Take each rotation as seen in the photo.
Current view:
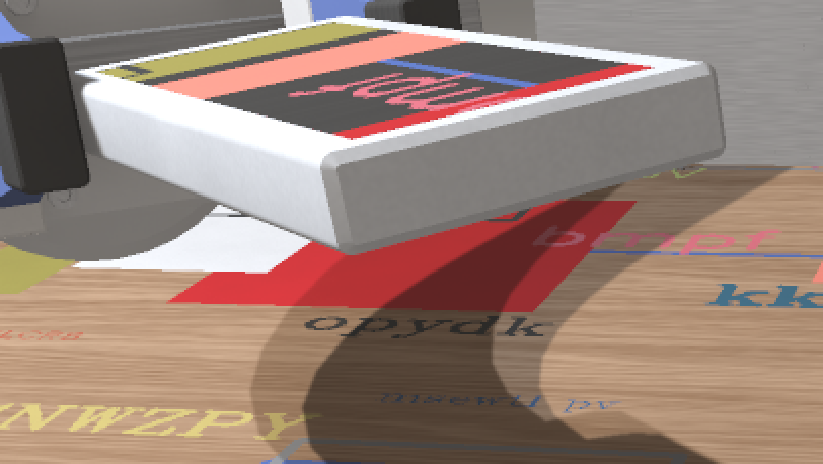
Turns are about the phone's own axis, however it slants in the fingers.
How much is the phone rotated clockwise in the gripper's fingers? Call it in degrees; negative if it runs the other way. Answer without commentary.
-4
